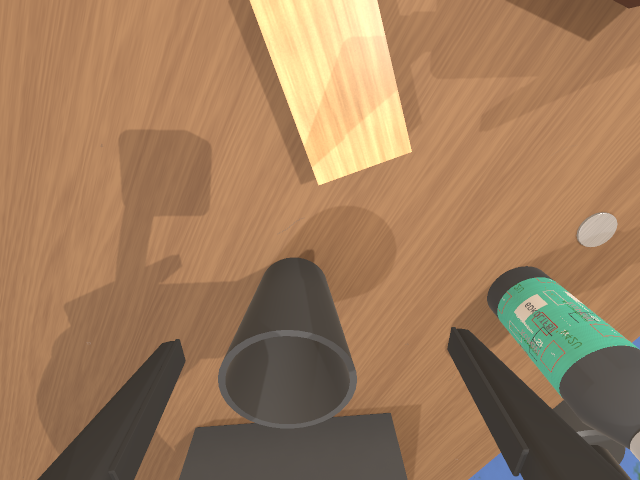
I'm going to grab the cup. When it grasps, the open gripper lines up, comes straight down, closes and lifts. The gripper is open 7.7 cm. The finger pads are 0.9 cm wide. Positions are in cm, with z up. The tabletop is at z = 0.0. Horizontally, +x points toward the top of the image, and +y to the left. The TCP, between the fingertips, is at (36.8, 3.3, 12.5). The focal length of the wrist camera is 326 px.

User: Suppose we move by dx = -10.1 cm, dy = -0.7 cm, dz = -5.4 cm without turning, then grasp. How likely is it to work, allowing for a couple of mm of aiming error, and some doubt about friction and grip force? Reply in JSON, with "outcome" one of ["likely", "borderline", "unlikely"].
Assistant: {"outcome": "unlikely"}

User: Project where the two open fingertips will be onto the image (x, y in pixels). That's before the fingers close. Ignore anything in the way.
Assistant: (260, 412) and (394, 406)
